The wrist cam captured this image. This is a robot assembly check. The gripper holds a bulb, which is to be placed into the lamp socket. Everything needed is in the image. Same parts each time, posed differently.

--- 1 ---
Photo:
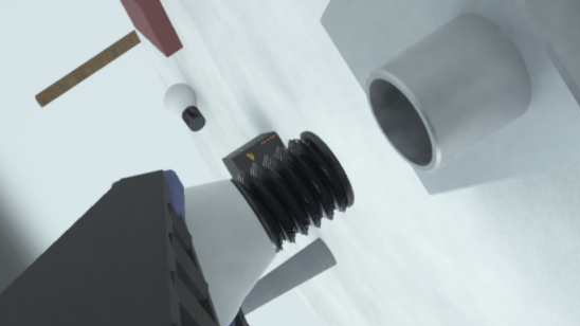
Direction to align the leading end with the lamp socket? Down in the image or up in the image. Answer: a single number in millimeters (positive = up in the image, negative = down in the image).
0.0

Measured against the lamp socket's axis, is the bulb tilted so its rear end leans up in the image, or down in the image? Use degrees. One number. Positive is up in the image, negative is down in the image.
0
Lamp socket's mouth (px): (399, 123)
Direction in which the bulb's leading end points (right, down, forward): [0.84, -0.54, -0.05]
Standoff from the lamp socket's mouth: 12.3 mm

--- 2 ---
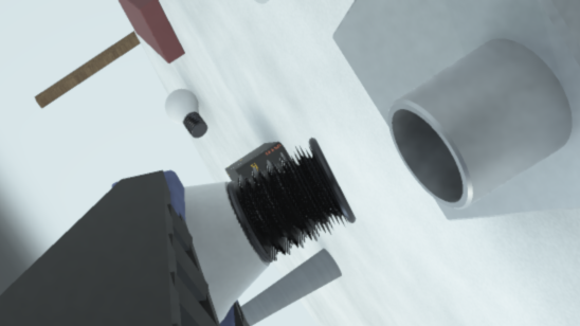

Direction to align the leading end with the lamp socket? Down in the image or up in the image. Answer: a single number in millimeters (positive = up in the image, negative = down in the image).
-4.1

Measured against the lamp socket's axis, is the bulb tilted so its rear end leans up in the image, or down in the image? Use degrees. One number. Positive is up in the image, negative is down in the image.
6
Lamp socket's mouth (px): (425, 156)
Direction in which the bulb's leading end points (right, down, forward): [0.85, -0.43, -0.29]
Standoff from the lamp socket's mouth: 11.9 mm

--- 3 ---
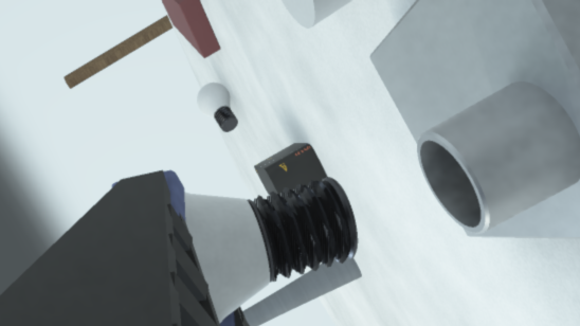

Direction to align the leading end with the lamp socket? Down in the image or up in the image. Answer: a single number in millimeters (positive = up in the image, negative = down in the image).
-3.5

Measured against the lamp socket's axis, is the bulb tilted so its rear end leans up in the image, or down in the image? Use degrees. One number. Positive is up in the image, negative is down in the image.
13
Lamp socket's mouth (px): (449, 184)
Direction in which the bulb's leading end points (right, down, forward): [0.96, -0.27, 0.03]
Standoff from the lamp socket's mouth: 16.5 mm
